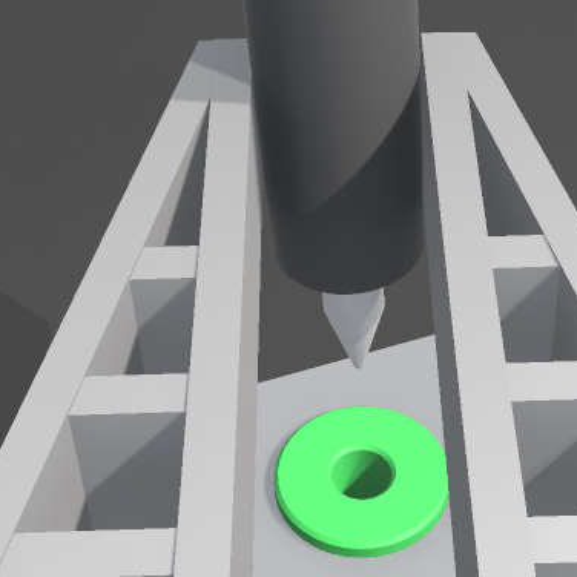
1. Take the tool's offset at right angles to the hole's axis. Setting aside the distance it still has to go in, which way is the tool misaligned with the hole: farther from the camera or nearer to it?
Nearer
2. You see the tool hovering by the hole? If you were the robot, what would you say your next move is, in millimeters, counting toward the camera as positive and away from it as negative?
-3.3 mm
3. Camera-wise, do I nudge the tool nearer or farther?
farther
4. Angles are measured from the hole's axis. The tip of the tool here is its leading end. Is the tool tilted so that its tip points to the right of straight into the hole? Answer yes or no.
yes
